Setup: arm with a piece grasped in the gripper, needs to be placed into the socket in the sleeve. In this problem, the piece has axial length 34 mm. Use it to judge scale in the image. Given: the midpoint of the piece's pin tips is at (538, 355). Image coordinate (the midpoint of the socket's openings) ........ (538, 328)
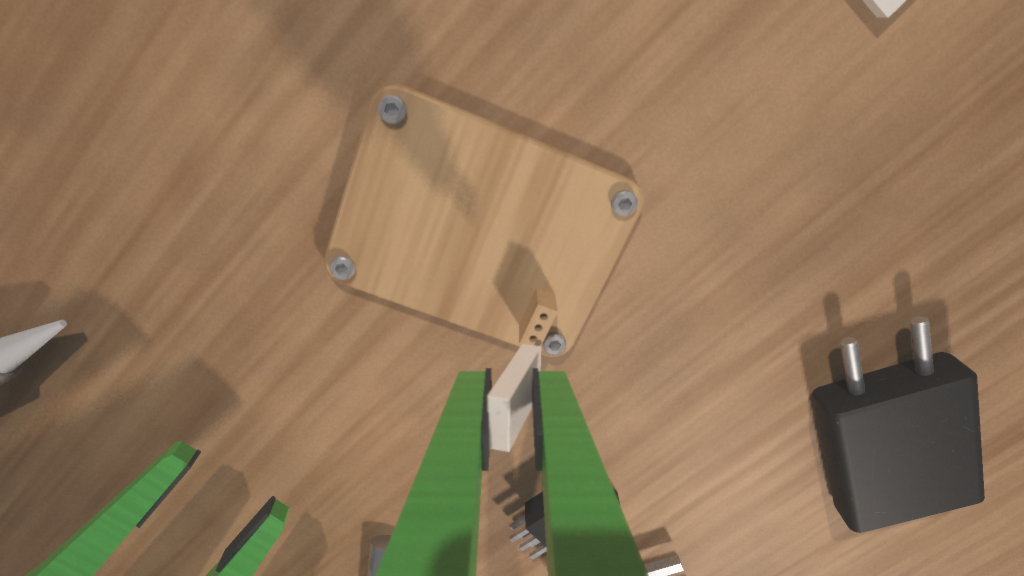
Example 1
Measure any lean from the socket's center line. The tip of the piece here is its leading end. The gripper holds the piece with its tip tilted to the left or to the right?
The tip is tilted to the right.
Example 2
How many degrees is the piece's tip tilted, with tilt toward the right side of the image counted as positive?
15.1°
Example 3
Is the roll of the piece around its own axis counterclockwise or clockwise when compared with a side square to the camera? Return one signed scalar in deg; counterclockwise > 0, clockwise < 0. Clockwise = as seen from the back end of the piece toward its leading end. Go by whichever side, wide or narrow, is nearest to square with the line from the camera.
25.7
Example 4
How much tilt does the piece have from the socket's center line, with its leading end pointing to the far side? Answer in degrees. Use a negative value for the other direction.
8.0
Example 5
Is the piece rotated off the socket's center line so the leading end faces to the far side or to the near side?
Far side
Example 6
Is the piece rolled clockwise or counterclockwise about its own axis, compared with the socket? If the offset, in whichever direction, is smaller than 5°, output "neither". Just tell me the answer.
Counterclockwise
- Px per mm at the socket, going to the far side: 3.4
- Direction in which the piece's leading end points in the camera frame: [0.27, -0.30, 0.92]
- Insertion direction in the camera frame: [0.00, -0.41, 0.91]
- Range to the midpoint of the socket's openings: 16.0 cm
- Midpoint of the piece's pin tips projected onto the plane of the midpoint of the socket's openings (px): (536, 330)
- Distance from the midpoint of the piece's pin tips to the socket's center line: 1 mm
